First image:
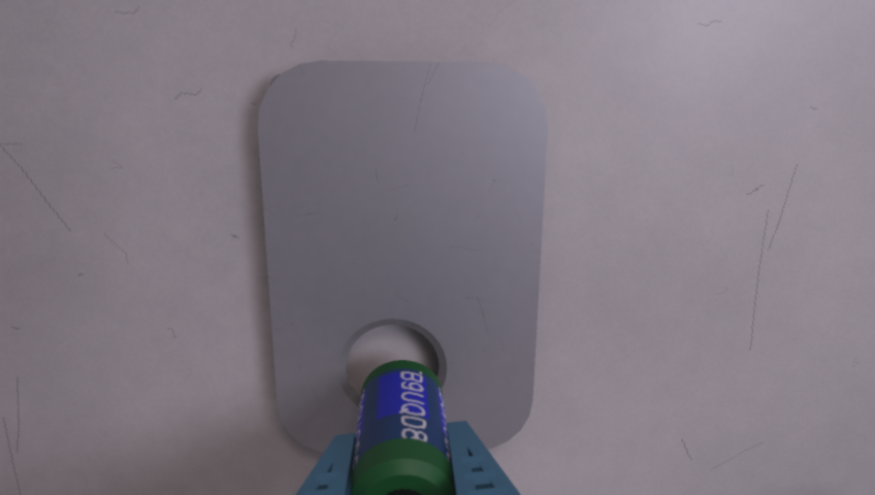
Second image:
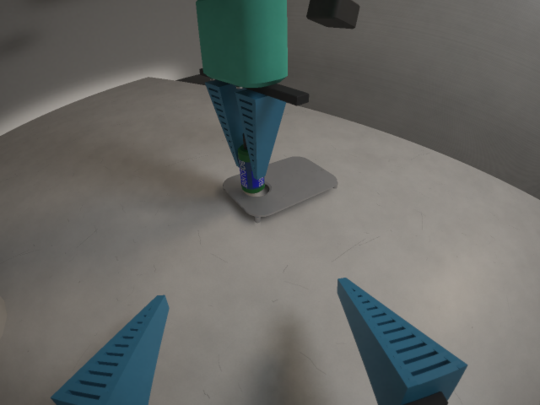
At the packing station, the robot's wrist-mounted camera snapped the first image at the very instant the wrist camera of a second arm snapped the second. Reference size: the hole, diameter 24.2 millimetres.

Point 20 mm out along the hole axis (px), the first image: [390, 410]
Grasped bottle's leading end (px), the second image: [253, 187]
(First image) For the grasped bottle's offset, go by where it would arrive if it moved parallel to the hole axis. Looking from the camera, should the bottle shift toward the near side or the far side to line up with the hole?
Near side
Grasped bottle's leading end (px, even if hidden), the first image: [401, 391]
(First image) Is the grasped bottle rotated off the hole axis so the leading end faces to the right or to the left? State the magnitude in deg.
1° left
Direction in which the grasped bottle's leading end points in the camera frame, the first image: [-0.06, -0.32, 0.95]
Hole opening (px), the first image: [392, 369]
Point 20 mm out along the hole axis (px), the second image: [255, 169]
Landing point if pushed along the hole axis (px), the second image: [253, 190]
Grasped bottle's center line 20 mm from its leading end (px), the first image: [402, 440]
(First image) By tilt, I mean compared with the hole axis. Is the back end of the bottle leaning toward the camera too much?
No
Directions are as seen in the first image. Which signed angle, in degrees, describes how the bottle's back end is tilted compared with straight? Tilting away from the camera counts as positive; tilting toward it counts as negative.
+3°
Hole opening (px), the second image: [256, 188]
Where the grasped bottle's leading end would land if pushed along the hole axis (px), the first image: [401, 385]
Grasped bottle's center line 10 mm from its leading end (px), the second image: [252, 178]
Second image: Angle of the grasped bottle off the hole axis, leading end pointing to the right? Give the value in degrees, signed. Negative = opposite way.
2
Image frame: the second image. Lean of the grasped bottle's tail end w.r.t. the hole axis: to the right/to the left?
Left
